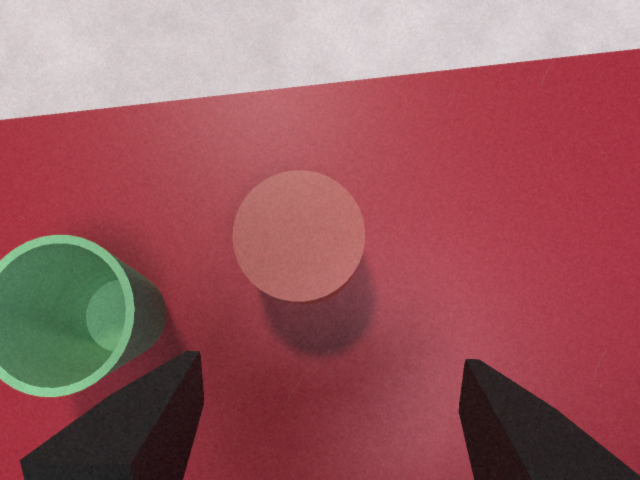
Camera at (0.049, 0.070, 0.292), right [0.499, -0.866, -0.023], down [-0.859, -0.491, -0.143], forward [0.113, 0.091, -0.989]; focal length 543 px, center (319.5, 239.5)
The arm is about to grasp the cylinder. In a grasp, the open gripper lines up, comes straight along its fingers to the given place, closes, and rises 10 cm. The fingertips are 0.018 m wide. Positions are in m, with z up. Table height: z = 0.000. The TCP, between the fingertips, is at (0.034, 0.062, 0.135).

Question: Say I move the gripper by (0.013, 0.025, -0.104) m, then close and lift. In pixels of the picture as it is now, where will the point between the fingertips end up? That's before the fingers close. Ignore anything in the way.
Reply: (300, 304)

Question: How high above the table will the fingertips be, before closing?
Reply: 0.032 m

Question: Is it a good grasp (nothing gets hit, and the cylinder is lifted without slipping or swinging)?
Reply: No.

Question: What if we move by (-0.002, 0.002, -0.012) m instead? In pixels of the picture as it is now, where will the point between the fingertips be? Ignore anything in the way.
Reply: (321, 379)

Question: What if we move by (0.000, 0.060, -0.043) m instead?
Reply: (190, 283)
